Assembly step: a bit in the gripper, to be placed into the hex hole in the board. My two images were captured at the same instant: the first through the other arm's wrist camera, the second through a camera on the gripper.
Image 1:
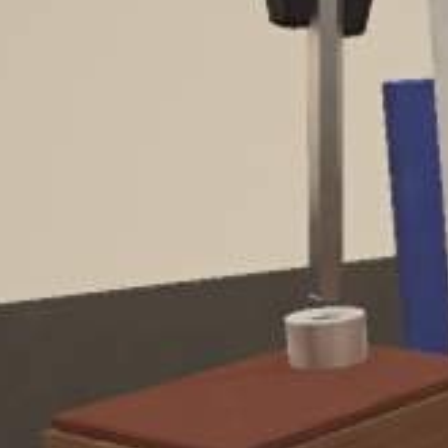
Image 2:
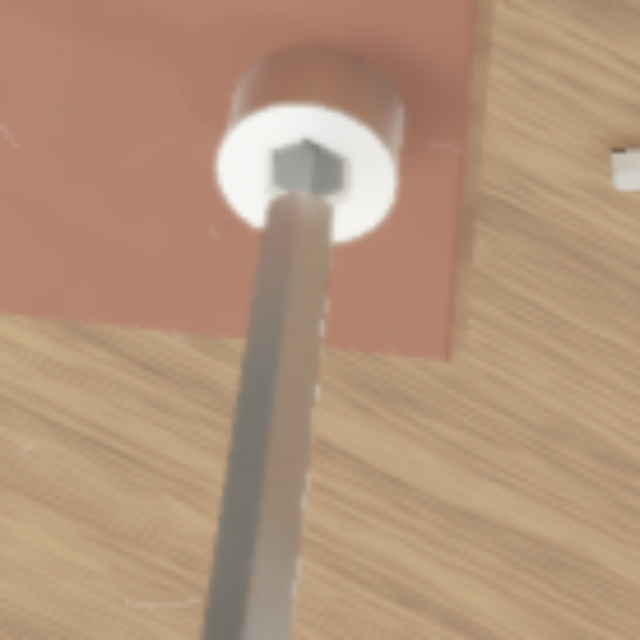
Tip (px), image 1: (325, 296)
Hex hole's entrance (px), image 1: (324, 315)
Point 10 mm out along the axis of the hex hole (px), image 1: (320, 272)
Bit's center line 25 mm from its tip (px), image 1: (325, 186)
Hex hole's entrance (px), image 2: (306, 176)
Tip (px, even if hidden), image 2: (300, 212)
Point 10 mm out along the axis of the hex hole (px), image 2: (293, 244)
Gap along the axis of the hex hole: 4 mm
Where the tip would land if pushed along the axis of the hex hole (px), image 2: (306, 183)
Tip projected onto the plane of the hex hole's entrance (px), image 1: (327, 315)
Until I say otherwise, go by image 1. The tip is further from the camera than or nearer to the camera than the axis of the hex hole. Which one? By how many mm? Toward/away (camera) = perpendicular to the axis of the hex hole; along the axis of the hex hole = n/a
1 mm nearer
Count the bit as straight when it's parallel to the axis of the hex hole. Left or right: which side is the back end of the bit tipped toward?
Right
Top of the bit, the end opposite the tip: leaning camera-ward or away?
Camera-ward
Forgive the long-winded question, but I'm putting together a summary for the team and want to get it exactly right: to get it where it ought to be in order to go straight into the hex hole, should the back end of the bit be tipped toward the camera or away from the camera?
Away
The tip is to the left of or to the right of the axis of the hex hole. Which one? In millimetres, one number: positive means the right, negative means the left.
1
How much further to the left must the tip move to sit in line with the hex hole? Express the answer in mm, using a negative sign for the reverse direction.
1
